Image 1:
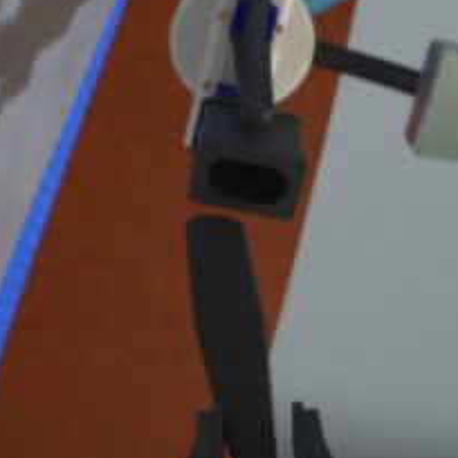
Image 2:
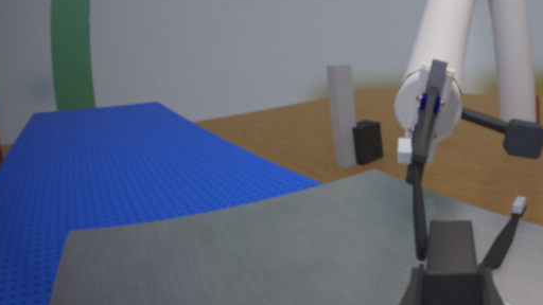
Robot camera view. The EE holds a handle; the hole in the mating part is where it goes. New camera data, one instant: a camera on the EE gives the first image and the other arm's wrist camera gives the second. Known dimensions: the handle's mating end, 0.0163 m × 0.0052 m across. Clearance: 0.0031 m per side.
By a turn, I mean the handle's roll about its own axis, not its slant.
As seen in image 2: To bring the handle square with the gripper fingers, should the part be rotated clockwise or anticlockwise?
Clockwise
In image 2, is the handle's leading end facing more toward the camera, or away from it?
Toward
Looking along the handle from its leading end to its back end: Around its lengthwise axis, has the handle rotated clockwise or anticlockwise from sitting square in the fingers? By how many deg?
Anticlockwise, 9°
